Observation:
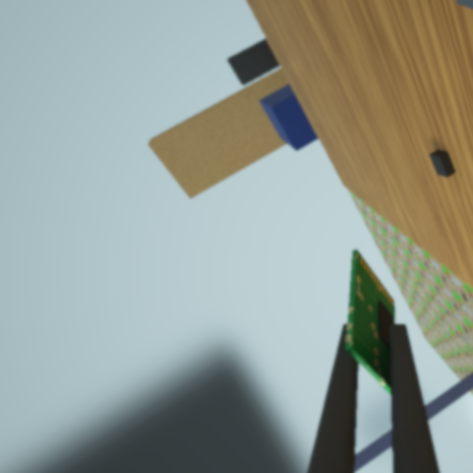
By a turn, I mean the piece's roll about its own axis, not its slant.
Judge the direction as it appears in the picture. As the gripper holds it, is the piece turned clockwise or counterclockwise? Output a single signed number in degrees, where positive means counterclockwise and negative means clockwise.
28
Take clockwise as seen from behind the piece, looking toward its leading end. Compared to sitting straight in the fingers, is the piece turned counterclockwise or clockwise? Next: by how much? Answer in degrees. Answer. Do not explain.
28° counterclockwise
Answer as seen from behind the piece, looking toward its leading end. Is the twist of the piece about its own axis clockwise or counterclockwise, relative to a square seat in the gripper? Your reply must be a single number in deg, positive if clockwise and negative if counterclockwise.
-28
